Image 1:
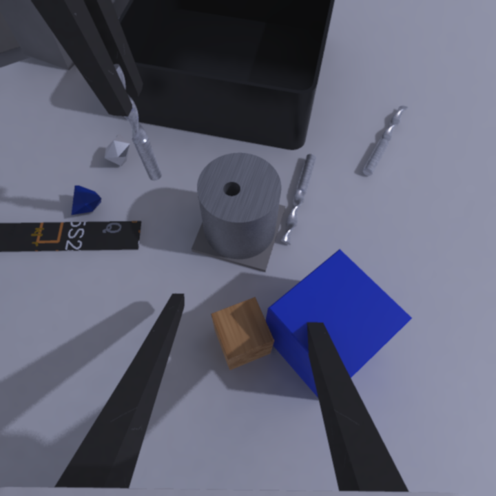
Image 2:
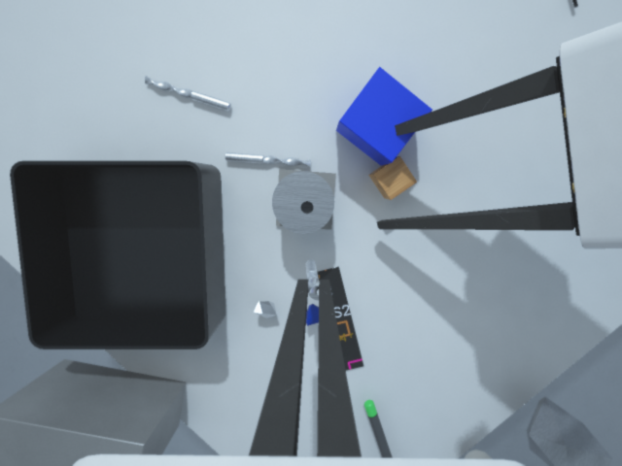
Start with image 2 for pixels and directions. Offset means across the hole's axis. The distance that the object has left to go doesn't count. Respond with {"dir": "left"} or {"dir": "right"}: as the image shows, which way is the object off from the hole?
{"dir": "right"}
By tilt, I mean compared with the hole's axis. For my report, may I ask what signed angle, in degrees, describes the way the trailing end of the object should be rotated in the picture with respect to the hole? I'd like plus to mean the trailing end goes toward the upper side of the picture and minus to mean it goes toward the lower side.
+2°
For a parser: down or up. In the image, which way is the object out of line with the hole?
down
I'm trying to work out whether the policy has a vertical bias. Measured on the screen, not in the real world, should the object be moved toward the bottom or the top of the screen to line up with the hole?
Top
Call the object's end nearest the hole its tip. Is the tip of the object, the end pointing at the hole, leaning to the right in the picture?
No
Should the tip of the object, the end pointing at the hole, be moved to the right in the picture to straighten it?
Yes
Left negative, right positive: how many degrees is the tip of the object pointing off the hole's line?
-3°
